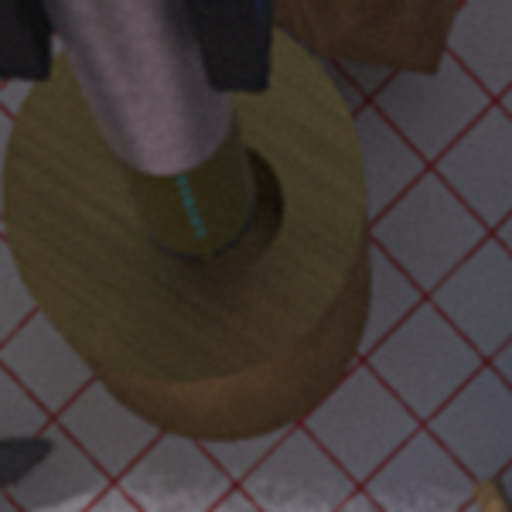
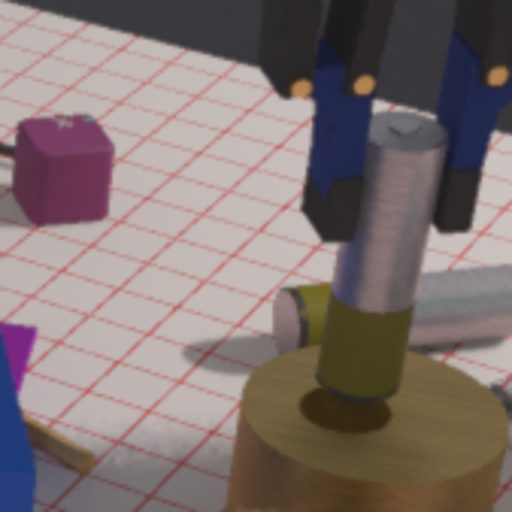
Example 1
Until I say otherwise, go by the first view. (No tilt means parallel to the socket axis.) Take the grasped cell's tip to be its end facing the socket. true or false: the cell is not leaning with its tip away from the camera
true

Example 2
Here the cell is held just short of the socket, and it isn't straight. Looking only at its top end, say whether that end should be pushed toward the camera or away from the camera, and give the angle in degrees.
Toward the camera, 2°

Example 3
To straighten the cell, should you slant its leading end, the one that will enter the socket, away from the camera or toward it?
away

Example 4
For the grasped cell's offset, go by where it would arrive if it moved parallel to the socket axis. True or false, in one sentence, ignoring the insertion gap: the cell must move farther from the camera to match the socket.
True, it must move farther from the camera.

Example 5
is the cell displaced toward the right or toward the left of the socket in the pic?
toward the left

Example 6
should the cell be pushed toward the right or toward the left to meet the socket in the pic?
toward the right
